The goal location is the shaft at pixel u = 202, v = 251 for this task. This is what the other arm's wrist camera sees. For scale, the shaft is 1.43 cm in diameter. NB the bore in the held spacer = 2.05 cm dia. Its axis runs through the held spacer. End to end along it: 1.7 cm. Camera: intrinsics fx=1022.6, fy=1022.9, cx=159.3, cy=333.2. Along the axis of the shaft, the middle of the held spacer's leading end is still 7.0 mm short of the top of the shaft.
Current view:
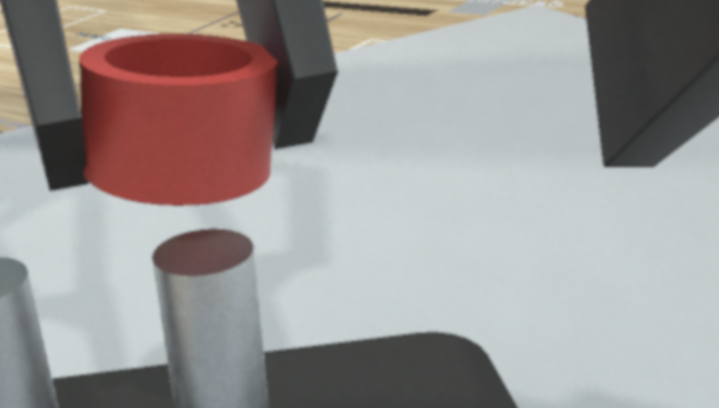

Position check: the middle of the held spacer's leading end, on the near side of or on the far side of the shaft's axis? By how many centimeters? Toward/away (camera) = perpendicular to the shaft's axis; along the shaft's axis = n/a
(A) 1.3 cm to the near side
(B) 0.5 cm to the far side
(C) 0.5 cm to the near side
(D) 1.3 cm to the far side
D
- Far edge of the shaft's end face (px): (199, 229)
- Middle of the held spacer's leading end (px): (176, 170)
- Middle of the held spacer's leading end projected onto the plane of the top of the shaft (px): (182, 214)
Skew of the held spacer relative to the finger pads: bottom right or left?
Left
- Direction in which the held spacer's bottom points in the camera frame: [-0.01, 0.87, 0.49]
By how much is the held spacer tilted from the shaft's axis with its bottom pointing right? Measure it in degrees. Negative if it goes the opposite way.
-7.9
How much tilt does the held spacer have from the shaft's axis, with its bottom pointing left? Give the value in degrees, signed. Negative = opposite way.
7.9
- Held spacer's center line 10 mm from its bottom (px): (177, 103)
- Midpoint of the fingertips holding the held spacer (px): (185, 135)
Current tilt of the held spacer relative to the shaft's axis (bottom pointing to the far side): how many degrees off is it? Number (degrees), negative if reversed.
-1.4
